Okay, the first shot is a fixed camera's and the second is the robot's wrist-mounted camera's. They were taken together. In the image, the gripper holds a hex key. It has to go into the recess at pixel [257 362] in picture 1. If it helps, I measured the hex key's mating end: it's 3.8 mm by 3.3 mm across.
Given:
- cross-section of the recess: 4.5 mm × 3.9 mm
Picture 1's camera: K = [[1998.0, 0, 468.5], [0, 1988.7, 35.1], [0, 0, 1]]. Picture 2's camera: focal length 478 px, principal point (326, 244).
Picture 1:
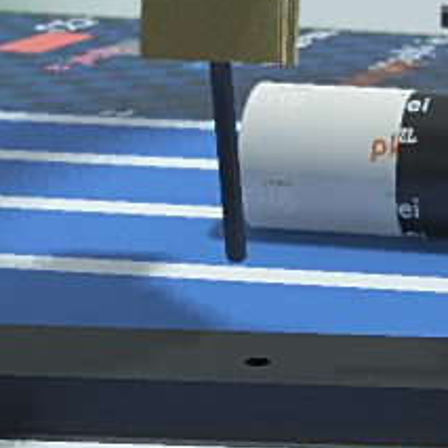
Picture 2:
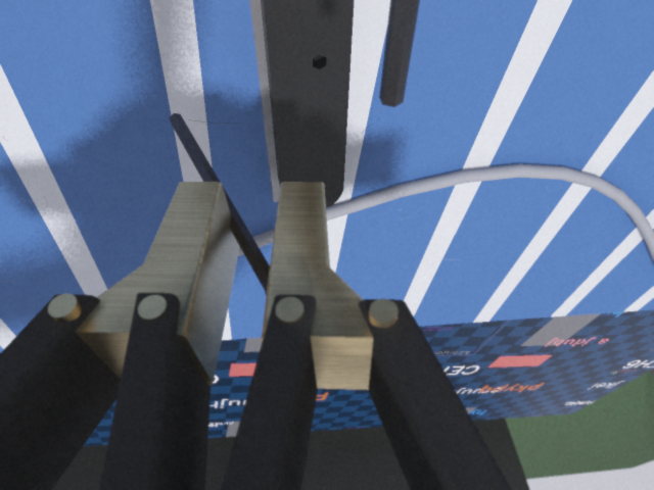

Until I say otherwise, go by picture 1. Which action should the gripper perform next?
Swing the hex key's rear end 3° right and 17° away from the camera, pivoting on its leading end. Roll it 2° clockwise, as seen from its rear end. Shift the hex key 3.3 mm right and 42.0 mm towards the camera. Then slide it straight in.

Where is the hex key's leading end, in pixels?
(236, 258)

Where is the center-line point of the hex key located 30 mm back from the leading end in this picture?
(224, 118)

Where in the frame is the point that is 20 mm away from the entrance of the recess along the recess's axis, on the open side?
(256, 243)

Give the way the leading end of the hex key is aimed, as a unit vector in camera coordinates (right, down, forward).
[0.01, 0.87, 0.50]

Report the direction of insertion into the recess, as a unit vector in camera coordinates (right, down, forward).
[-0.01, 0.98, 0.21]

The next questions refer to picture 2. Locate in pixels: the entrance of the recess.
(319, 62)

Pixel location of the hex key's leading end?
(175, 118)

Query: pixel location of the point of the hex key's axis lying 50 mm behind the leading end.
(249, 247)

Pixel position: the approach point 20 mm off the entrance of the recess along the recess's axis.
(335, 107)

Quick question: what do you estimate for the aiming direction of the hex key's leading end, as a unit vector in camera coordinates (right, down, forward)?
[-0.49, -0.70, 0.52]

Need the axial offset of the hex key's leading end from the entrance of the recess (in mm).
3.5 mm

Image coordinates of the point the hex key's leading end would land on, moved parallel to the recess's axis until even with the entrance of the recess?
(175, 110)

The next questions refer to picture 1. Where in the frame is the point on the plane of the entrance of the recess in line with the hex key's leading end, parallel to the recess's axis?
(236, 277)
